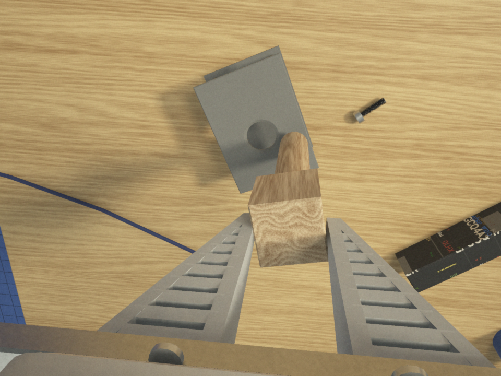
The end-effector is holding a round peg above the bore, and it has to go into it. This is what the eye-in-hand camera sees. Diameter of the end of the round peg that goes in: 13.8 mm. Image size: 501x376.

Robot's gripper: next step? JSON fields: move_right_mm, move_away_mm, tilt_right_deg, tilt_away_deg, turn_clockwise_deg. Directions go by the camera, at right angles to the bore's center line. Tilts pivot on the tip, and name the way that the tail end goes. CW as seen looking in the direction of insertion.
{"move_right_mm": -16.3, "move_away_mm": -2.5, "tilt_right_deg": 4, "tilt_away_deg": 5, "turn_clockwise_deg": 0}
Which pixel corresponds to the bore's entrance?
(261, 136)
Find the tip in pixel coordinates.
(294, 144)
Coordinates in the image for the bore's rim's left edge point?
(246, 137)
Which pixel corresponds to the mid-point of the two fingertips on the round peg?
(291, 222)
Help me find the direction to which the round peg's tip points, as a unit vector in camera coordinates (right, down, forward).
[0.12, -0.36, 0.92]
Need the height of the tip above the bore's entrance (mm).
8.0 mm
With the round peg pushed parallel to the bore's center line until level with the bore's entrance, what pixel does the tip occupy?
(293, 139)
